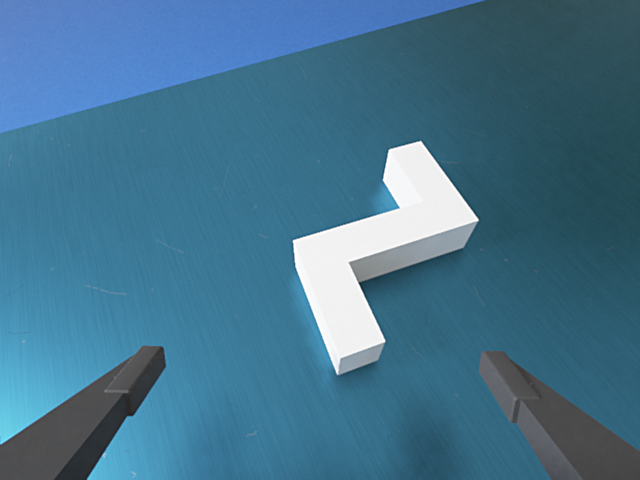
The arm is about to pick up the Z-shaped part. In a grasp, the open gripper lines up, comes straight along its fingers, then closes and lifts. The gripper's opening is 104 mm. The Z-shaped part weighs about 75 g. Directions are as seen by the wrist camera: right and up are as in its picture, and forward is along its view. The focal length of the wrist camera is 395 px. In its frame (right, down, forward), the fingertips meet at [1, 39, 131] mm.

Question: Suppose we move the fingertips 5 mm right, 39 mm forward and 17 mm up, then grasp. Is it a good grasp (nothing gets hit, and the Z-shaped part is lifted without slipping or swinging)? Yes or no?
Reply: No

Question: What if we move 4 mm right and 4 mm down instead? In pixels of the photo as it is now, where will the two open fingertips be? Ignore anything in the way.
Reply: [177, 369] and [491, 374]
